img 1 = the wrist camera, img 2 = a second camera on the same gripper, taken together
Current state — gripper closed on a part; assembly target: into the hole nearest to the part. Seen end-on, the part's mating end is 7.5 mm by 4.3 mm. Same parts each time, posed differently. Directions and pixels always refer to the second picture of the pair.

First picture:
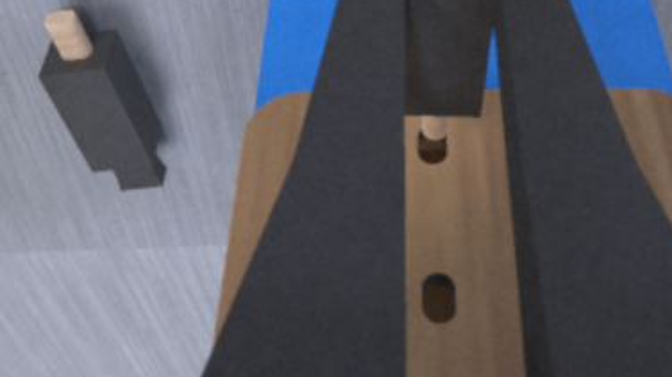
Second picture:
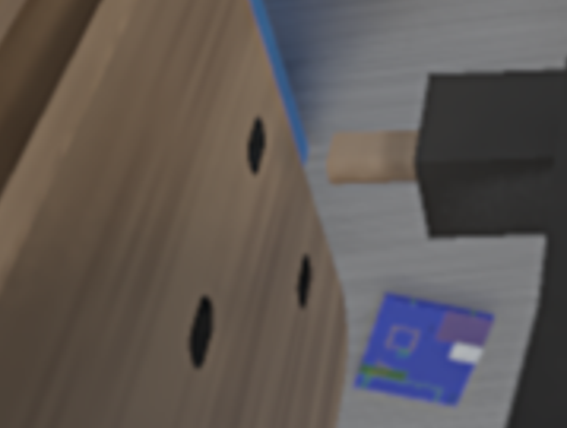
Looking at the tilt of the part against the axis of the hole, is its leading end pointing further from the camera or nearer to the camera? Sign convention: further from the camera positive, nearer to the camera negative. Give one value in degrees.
-0.5
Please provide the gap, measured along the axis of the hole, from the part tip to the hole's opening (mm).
10.3

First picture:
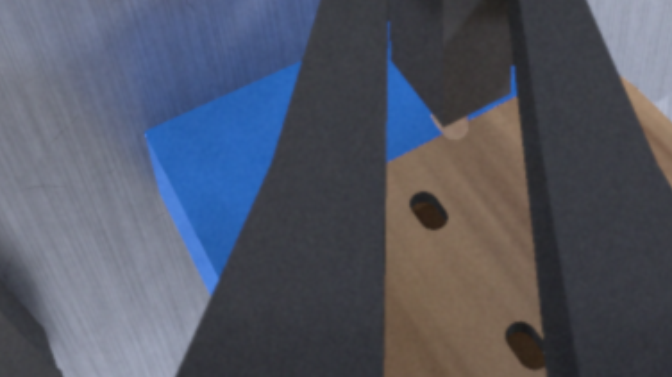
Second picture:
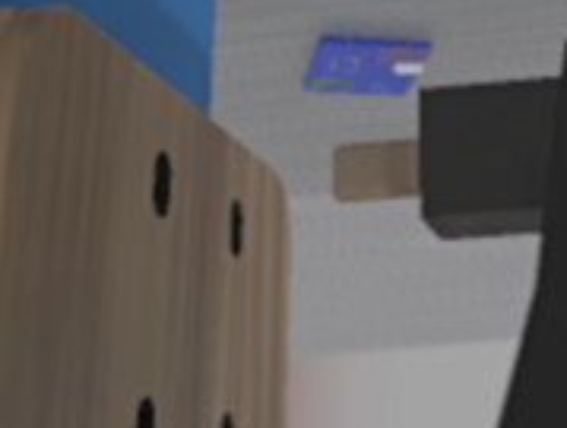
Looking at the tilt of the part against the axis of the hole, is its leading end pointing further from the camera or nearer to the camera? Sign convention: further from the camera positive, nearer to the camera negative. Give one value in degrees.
1.1
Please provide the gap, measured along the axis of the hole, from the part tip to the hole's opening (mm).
20.5

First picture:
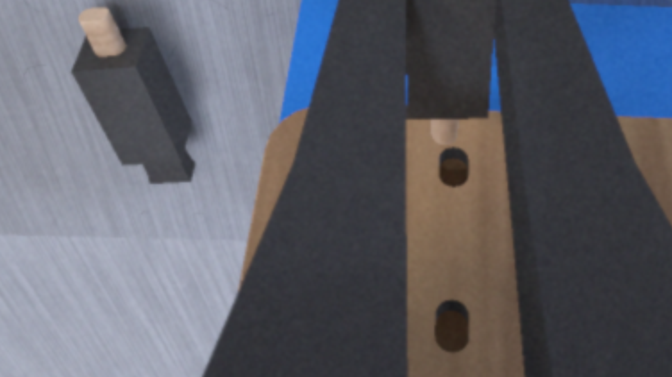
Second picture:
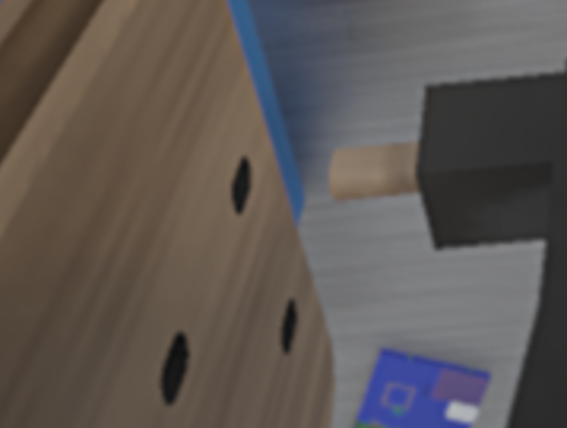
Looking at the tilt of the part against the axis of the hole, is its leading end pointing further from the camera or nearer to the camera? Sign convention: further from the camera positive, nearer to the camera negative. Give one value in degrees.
-1.0
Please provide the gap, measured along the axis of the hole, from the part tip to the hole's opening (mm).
12.6
